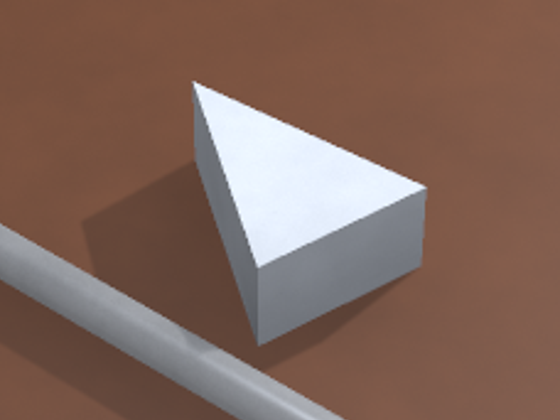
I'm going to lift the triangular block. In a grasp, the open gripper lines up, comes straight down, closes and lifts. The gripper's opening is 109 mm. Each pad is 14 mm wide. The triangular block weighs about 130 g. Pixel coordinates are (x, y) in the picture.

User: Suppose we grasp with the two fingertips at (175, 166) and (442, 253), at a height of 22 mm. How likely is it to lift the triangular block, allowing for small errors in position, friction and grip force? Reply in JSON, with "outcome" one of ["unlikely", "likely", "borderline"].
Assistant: {"outcome": "borderline"}
